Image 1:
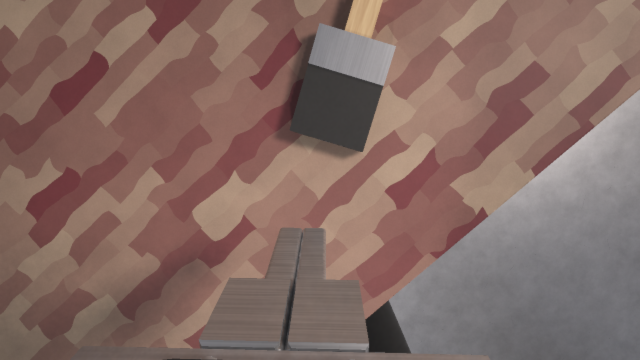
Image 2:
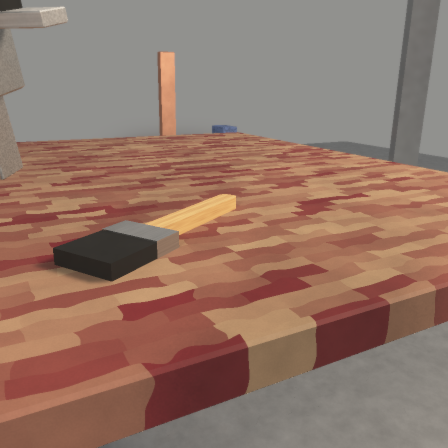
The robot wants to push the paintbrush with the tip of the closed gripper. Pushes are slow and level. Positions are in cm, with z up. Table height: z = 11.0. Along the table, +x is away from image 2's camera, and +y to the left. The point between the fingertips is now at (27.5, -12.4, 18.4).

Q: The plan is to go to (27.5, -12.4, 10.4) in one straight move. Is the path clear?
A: No.
